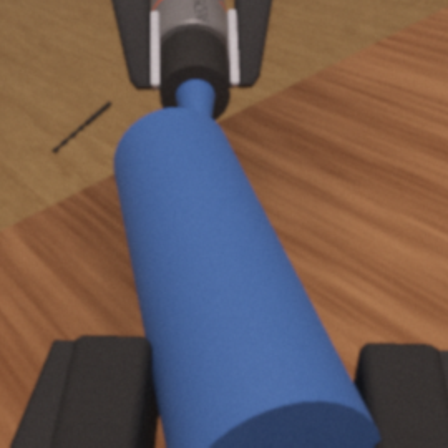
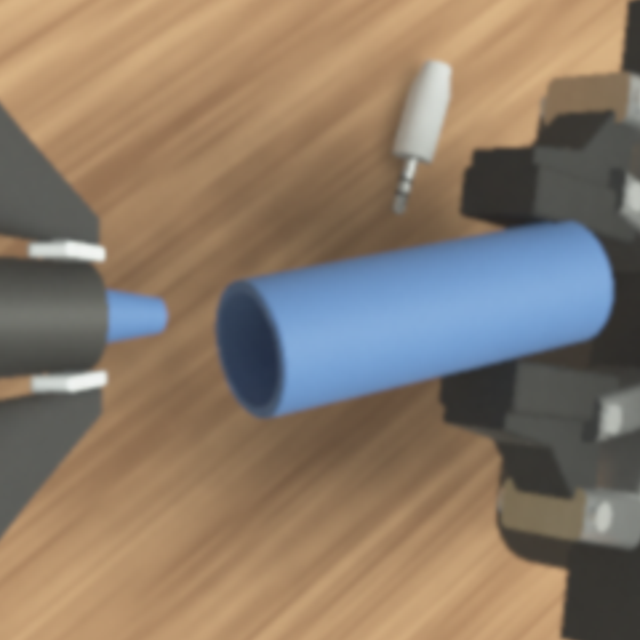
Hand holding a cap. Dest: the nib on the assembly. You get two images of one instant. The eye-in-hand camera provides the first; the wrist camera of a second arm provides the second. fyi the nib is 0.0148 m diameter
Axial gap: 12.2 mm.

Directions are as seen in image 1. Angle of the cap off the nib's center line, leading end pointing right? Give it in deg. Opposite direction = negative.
-10
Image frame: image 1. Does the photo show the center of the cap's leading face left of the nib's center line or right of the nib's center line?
Left
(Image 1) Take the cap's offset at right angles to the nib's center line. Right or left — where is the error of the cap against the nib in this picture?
Left
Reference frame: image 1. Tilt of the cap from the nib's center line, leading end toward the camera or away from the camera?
Away
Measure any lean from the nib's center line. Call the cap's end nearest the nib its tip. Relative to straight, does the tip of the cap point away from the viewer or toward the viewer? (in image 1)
away
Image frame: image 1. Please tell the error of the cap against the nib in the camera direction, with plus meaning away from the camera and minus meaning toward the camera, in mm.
-2 mm
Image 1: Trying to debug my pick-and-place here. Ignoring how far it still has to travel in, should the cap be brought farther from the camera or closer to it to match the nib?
Farther
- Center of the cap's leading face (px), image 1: (171, 159)
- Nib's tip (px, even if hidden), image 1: (197, 125)
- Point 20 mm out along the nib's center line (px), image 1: (203, 197)
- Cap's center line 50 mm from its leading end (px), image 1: (267, 434)
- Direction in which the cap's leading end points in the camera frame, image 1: [-0.25, -0.36, 0.90]
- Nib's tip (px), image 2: (157, 315)
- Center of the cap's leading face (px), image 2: (247, 350)
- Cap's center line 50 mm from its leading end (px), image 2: (543, 285)
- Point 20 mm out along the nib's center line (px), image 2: (289, 313)
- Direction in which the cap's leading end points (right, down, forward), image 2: [-0.86, 0.19, -0.47]
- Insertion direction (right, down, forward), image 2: [-0.83, 0.02, -0.55]
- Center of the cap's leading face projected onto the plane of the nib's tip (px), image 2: (164, 352)
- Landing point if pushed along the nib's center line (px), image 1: (171, 118)
